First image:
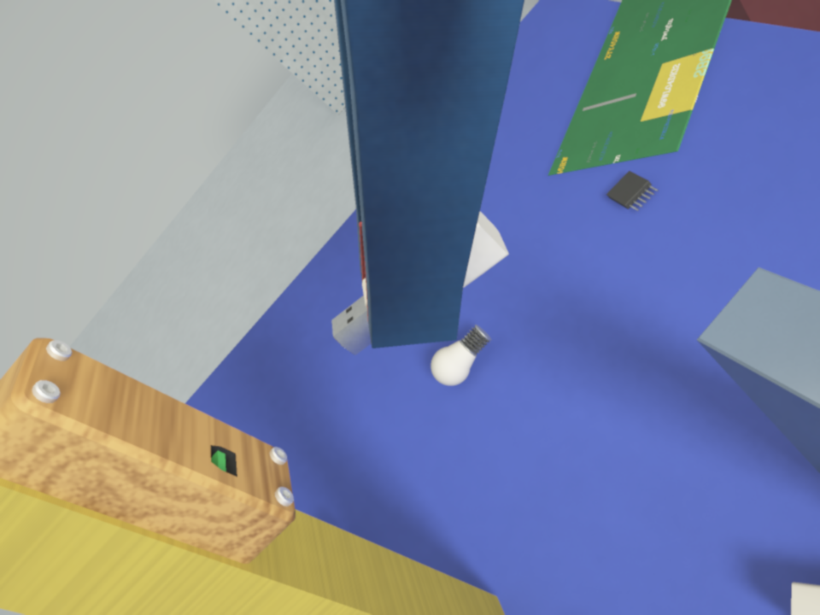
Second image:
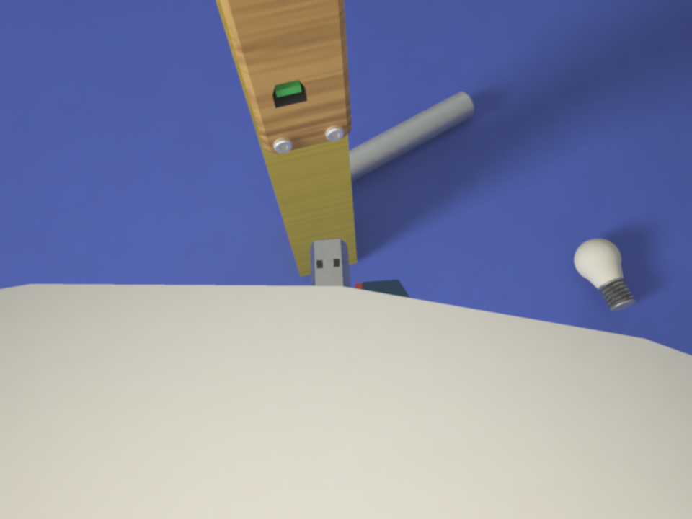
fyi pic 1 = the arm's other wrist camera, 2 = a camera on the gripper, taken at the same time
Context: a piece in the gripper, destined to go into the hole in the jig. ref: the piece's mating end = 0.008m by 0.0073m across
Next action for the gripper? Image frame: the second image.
Swing the piece's rear end 11 degrees to the right and 3 degrees nearer to the camera, pivoting on its tip. Then push it straight in.
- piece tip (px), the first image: (342, 336)
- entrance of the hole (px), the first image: (223, 459)
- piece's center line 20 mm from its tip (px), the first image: (407, 287)
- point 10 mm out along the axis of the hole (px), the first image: (249, 433)
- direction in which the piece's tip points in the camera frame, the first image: [-0.75, 0.56, 0.34]
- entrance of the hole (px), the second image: (289, 93)
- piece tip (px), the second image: (328, 245)
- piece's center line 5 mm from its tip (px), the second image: (329, 267)
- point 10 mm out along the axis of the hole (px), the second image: (297, 123)
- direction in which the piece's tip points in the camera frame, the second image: [-0.05, -0.92, 0.39]
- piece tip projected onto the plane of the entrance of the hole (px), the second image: (288, 93)
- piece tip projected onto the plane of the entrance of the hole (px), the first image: (223, 459)
